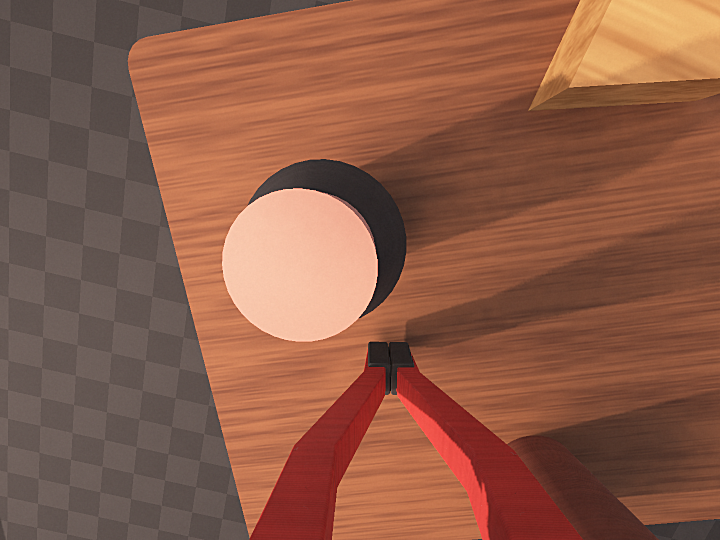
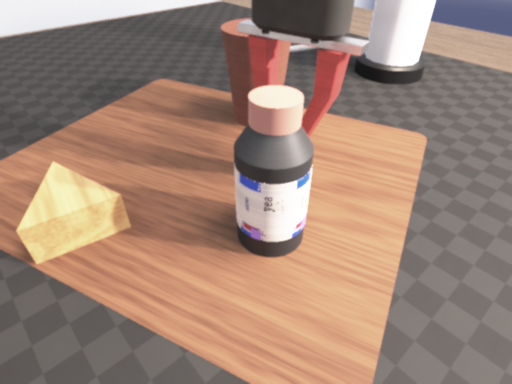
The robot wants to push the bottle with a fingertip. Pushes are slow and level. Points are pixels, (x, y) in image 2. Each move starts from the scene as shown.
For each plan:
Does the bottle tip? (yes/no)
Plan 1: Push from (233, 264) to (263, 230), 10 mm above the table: no
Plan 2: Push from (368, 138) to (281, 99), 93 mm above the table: yes
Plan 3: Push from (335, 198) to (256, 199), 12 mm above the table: no
